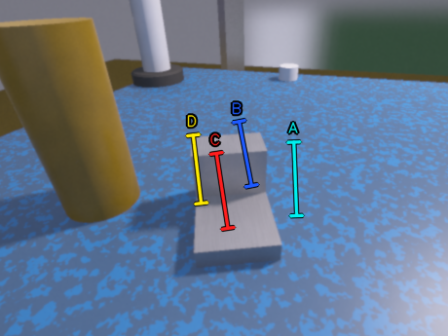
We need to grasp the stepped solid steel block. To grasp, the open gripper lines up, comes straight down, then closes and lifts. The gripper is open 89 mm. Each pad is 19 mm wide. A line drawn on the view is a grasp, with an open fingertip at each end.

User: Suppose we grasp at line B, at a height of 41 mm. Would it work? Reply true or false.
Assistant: true
